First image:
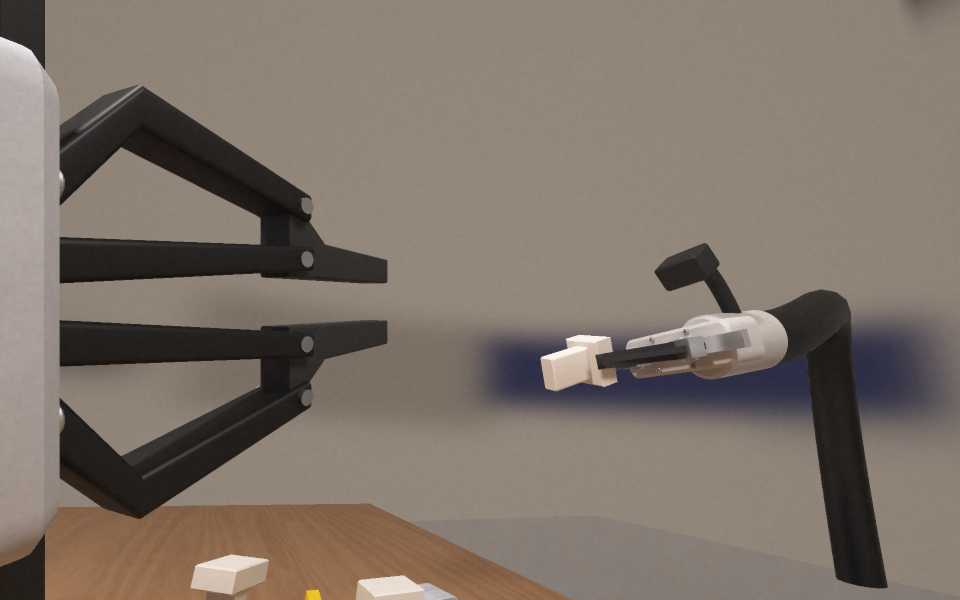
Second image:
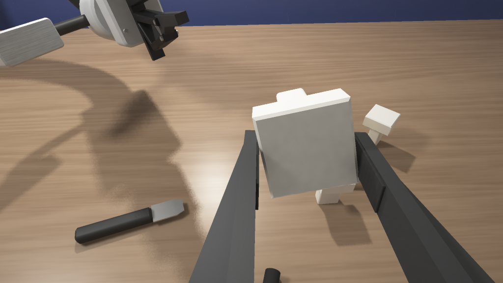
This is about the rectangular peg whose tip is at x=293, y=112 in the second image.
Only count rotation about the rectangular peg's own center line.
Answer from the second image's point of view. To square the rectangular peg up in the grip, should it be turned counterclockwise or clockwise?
clockwise
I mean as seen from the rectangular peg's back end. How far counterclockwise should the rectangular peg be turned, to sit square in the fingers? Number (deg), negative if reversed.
-14
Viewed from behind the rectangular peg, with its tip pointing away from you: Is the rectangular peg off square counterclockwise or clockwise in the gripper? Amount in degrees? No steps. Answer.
14 deg counterclockwise
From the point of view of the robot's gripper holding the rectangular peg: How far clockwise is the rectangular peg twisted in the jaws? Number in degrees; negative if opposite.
-14
